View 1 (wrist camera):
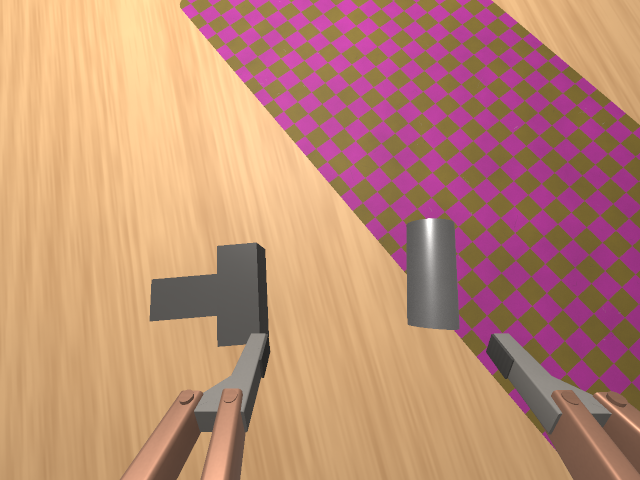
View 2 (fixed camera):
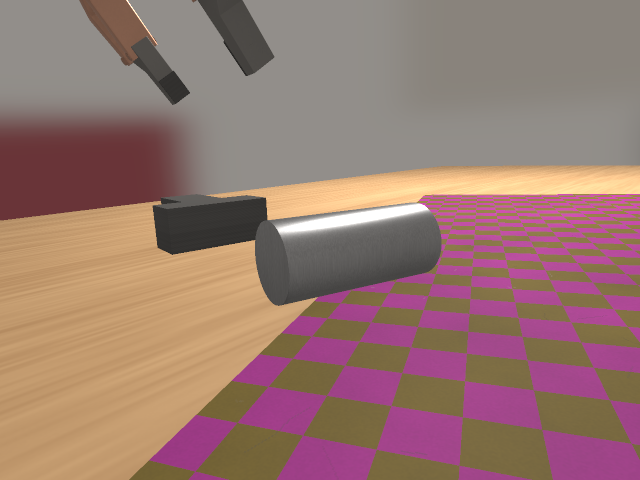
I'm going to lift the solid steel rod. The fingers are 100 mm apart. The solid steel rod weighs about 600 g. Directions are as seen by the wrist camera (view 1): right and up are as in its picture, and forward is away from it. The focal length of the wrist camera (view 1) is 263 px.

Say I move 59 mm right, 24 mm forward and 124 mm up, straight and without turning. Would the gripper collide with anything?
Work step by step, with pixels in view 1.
Path of the gripper's tip: [377, 342] to [475, 101]
Height above the table: 95 mm to 95 mm
Nothing is in the way.
Answer: No
